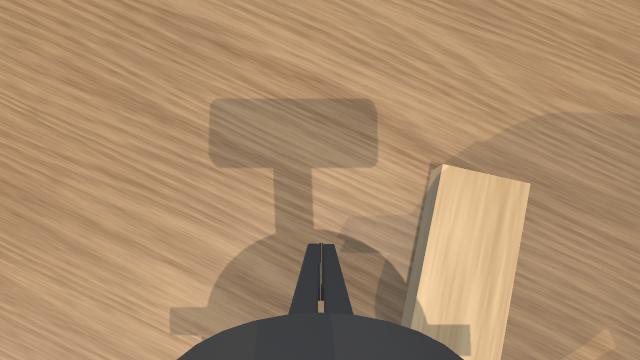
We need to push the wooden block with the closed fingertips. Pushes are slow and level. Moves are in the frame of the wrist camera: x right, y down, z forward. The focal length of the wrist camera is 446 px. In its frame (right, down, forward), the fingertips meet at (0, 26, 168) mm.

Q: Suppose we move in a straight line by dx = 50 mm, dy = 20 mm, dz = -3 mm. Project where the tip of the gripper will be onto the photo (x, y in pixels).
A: (456, 303)

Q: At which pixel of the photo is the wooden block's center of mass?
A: (462, 262)

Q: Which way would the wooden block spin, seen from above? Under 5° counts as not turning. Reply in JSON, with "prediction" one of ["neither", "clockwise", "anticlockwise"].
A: {"prediction": "anticlockwise"}

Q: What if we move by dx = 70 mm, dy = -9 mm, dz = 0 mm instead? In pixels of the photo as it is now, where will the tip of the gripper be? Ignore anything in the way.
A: (506, 226)

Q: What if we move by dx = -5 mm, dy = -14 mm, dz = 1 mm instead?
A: (307, 212)

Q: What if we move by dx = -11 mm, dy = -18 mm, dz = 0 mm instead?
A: (292, 202)
